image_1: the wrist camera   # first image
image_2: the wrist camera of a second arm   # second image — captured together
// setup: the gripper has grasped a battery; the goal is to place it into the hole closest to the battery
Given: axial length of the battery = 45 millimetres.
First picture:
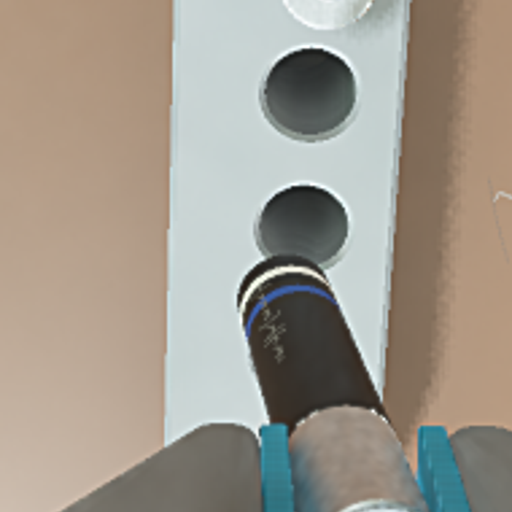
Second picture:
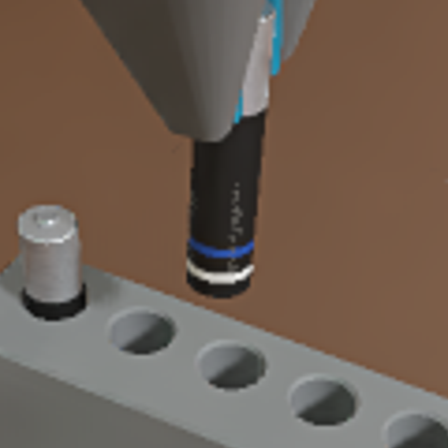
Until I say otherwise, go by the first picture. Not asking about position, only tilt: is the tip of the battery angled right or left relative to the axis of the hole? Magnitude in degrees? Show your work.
Tip at [283, 296]
30 mm back along its center line: [340, 455]
If it were straight, that would be at [298, 459]
The difference has a component of 41.9 px right
At about 11.41 px/mm, that's 41.9 / 11.41 = 3.7 mm
Its rear end leans asin(3.7 / 30) = 7° that way, so its tip points left
Answer: left, 7 degrees
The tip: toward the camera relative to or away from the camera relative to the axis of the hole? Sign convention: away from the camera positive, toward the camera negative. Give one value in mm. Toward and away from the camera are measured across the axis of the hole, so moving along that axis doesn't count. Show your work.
The first picture: tip at [283, 296], hole at [304, 228]
The second picture: tip at [217, 281], hole at [230, 363]
Let g be the gap along the axis, d the offset away from the first picture's camera, and s the offset to the right in the first picture
s ≈ -3.3 mm
In the first picture it looks 7.1 mm out along the axis: 0.42 g + 0.91 d + 0.02 s = 7.1
In the second picture it looks 13.0 mm out along the axis: 0.73 g - 0.2 d + 0.65 s = 13.0
Solving: g = 20.3 mm, d = -1.5 mm
Answer: -1.5
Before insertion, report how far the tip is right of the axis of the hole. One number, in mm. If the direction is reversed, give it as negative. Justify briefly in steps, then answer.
Tip at [283, 296], hole at [304, 228]
Gap along the axis ≈ 20.4 mm
Pushed straight in, it lands at [276, 219]
Its miss has a component of 26.1 px left
Scale that way ≈ 7.93 px/mm
Offset = 26.1 / 7.93 = 3.3 mm
Answer: -3.3
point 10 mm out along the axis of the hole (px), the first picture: [309, 264]
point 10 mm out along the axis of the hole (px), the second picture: [232, 320]
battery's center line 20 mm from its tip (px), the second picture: [226, 167]
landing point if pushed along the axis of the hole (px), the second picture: [215, 373]
